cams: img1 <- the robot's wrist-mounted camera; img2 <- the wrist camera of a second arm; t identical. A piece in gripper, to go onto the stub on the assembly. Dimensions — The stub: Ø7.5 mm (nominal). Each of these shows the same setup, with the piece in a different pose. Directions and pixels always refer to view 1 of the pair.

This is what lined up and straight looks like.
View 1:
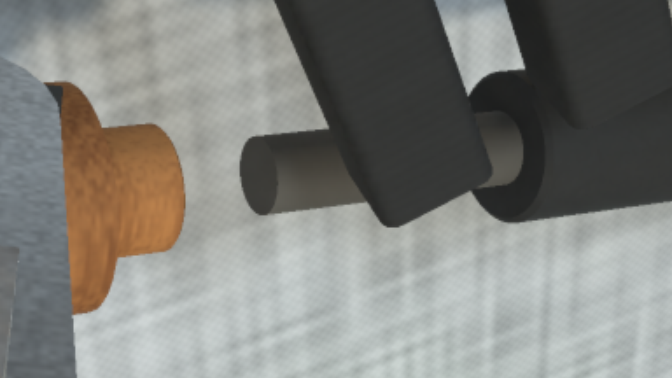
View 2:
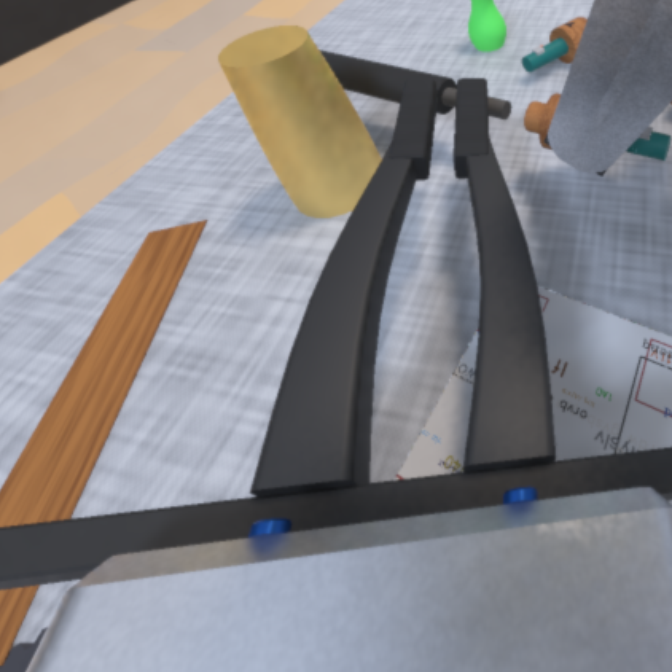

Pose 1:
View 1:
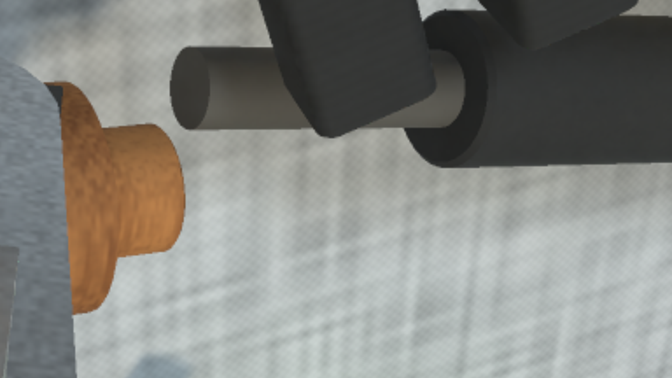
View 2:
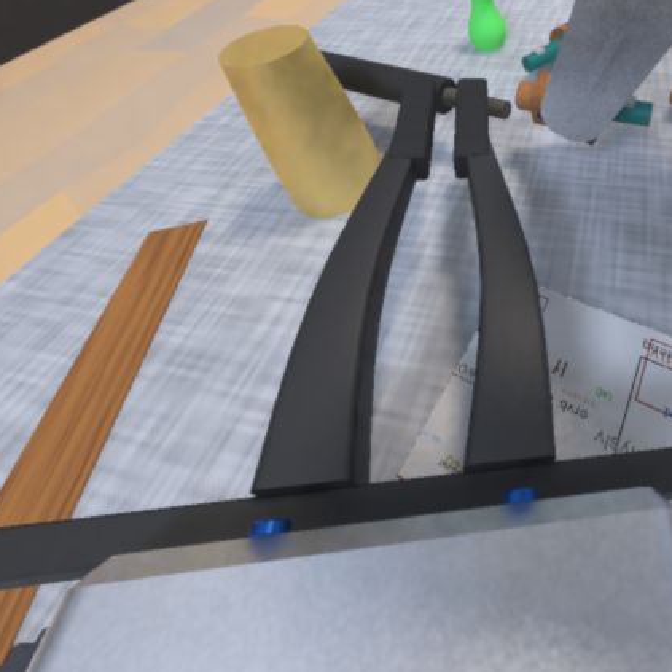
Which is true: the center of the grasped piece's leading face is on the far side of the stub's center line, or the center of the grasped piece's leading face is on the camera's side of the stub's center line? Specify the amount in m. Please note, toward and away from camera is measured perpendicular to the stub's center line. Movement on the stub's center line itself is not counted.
Far side, 0.0040 m
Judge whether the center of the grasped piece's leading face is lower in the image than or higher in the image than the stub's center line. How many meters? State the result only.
Lower, 0.0089 m
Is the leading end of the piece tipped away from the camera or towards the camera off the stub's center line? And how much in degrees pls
Towards, 3°
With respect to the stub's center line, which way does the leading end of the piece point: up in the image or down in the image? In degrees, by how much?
Up, 5°
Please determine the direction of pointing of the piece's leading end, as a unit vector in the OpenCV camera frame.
[0.91, -0.11, 0.40]

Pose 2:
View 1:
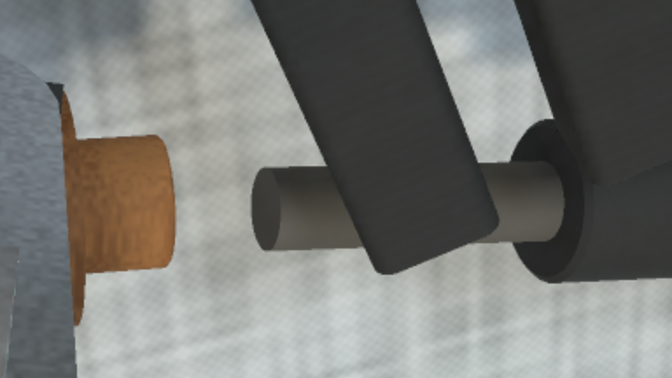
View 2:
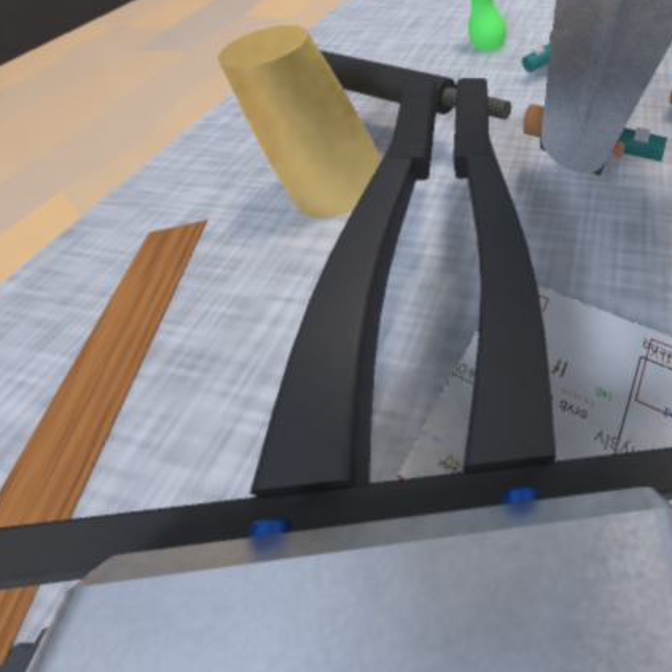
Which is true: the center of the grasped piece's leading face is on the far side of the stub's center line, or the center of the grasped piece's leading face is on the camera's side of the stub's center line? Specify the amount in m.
Far side, 0.0014 m
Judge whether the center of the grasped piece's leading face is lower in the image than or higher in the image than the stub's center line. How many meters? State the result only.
Higher, 0.0010 m
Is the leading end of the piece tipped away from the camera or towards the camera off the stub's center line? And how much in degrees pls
Towards, 6°
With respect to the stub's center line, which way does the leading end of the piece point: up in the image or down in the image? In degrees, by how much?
Up, 2°
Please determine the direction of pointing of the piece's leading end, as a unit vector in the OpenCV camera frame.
[0.98, -0.06, 0.18]

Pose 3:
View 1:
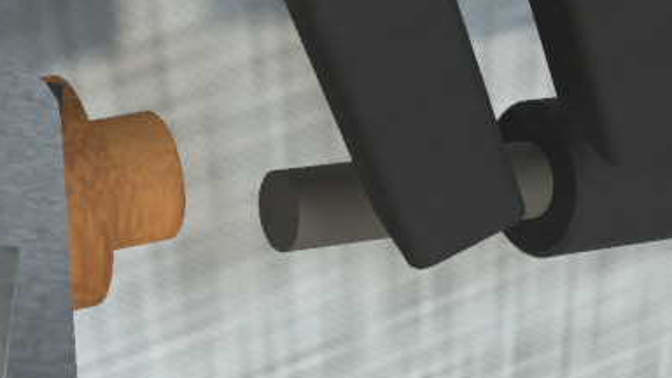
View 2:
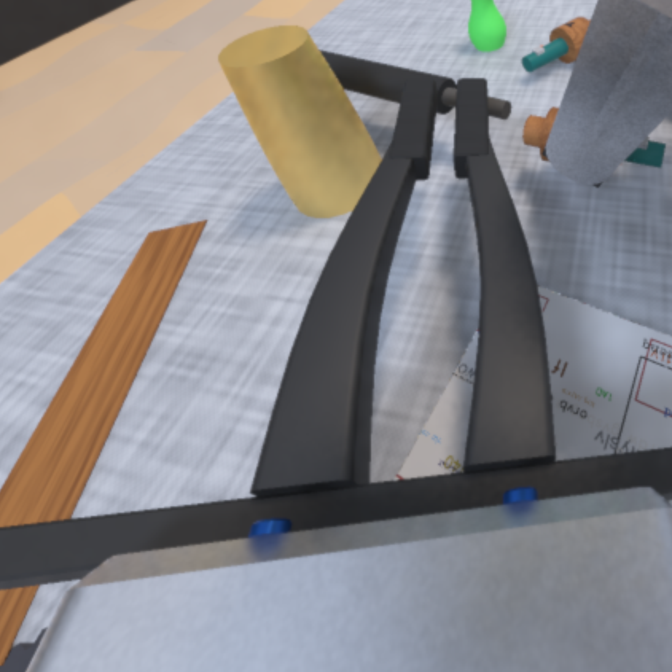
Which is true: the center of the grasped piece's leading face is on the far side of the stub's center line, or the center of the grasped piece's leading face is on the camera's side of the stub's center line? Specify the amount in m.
Far side, 0.0043 m
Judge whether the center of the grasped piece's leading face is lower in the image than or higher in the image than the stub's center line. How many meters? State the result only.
Higher, 0.0045 m
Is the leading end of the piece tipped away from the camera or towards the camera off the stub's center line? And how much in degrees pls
Towards, 5°
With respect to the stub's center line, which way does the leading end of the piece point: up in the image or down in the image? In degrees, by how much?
Up, 4°
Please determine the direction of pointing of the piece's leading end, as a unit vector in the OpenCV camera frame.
[0.93, -0.18, 0.32]
